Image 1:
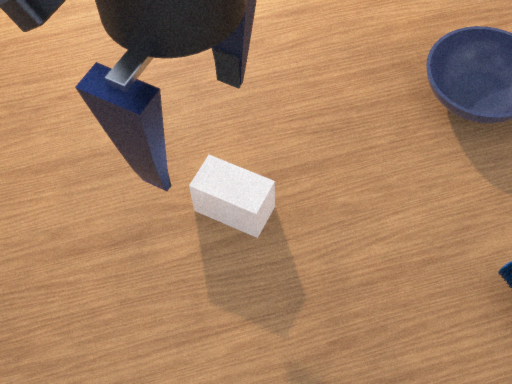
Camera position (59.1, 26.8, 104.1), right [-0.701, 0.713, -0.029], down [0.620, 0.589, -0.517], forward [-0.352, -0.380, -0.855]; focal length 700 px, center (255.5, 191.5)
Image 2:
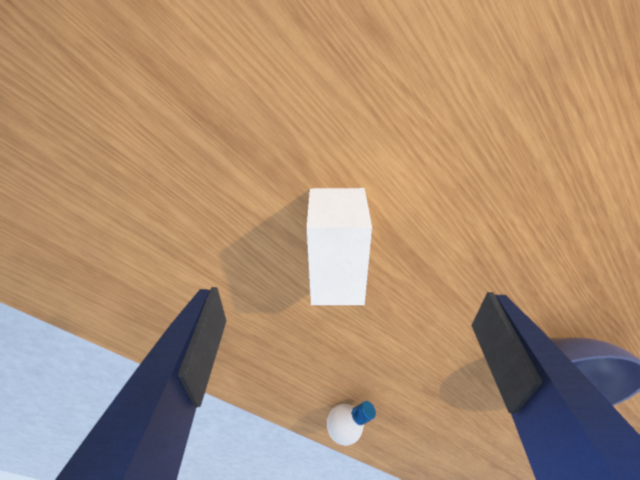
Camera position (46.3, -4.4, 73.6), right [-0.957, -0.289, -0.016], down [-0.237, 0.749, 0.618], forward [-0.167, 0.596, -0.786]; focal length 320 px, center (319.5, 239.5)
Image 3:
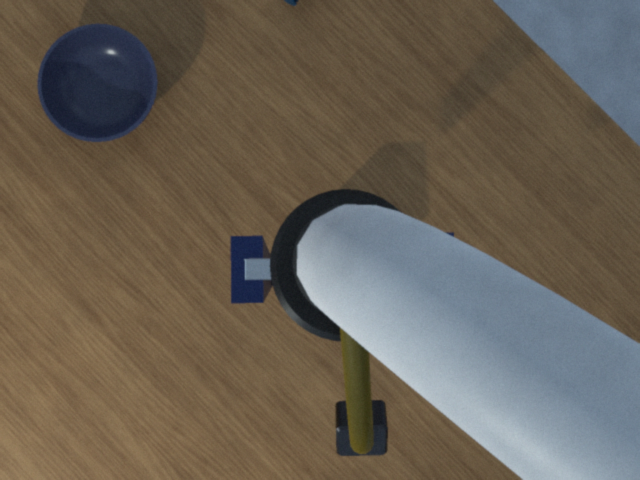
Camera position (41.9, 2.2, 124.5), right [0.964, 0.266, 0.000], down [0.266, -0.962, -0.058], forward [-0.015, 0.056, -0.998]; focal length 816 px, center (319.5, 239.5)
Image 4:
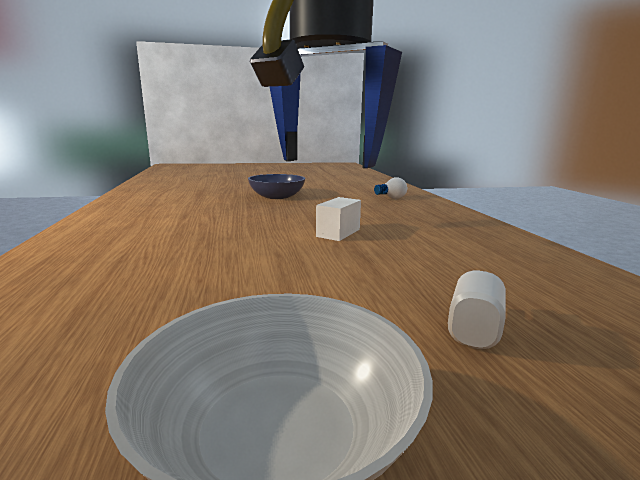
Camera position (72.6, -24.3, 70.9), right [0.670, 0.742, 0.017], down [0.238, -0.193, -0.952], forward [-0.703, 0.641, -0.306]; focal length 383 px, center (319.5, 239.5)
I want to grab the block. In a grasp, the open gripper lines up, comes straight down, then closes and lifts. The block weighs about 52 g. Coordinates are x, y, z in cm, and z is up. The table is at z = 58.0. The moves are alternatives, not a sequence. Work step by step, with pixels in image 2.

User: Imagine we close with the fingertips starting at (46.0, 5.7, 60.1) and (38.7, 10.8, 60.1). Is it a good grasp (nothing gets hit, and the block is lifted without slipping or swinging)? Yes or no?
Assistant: Open fingertips: (274, 227) and (366, 315)
Their height above the table: 2.1 cm
Way in: clear.
The fingers overlap it by 1.5 cm from their tips.
They meet a corner or a slope.
That's too steep for friction to hold.
Answer: No

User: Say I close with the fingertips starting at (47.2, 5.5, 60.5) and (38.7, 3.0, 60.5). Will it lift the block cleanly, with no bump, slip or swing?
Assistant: Open fingertips: (249, 223) and (428, 226)
Their height above the table: 2.5 cm
Way in: clear.
The fingers overlap it by 1.1 cm from their tips.
Width at the pads: 2.9 cm
Once gripped, the pads press on it head-on.
Weight: about 52 g
Center of mass: (337, 247), 2.1 cm horizontally from the middle of where it's gripped
The pads can hold that.
Answer: Yes
